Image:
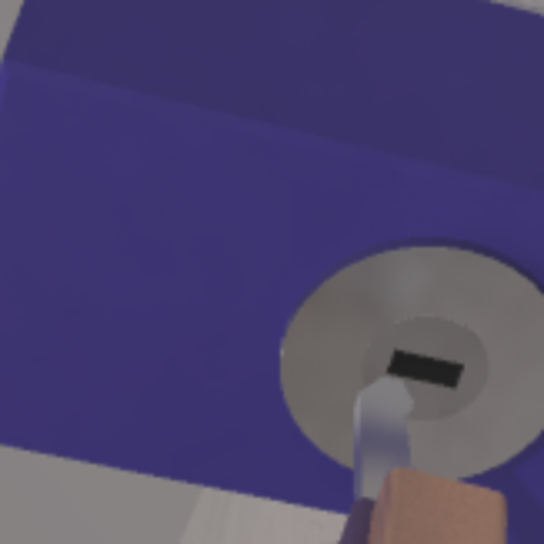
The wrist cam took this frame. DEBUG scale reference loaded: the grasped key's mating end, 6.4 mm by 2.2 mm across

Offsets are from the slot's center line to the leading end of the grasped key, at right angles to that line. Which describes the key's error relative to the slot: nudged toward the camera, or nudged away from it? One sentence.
It's nudged toward the camera.
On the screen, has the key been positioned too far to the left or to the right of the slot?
It has been positioned too far to the left.
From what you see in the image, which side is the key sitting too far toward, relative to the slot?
The left
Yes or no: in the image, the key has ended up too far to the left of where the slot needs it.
Yes
